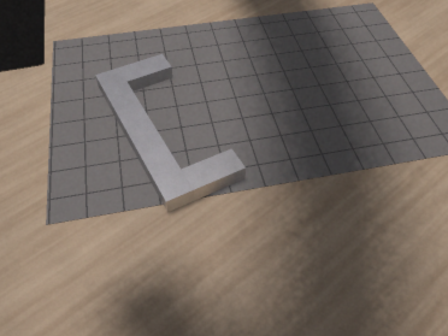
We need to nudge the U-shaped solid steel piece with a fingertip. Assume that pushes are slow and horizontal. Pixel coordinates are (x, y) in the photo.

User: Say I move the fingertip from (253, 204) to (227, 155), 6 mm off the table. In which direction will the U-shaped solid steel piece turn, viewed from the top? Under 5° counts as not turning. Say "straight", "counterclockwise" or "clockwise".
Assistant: counterclockwise
